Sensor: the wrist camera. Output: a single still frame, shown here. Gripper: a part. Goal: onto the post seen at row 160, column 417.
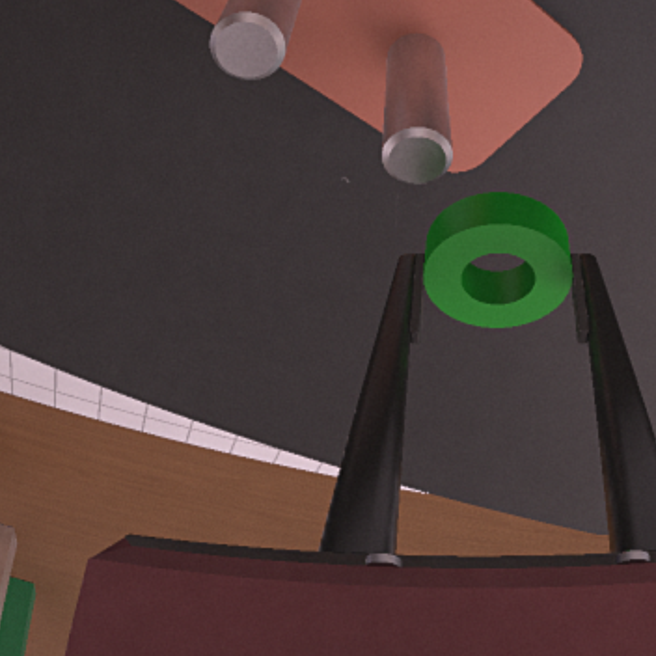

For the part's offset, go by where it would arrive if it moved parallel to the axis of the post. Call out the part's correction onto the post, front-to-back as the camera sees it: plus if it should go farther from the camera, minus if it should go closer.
-17 mm

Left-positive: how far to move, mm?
16 mm

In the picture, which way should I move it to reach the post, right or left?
left

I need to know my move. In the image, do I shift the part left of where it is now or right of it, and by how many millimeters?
Left of it, 16 mm

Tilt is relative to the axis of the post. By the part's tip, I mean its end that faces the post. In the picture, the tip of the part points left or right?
right
